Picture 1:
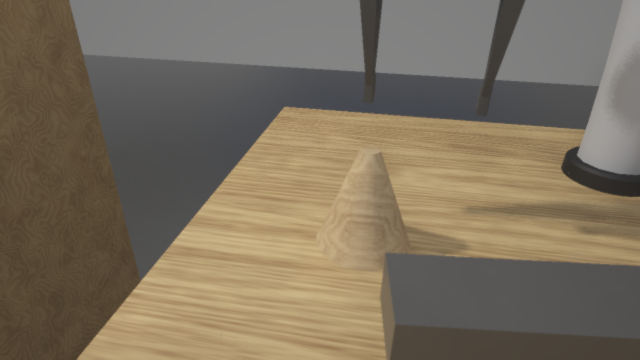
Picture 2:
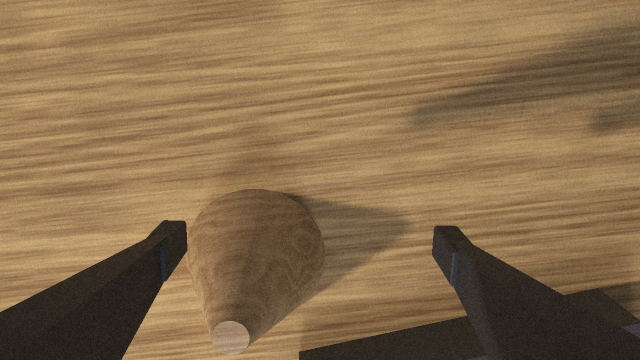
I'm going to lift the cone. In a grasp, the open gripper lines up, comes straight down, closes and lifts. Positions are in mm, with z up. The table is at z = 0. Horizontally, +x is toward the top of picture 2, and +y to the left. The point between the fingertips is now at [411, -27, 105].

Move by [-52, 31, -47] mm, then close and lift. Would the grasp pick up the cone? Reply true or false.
true

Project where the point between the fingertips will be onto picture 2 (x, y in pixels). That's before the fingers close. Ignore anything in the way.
[243, 311]
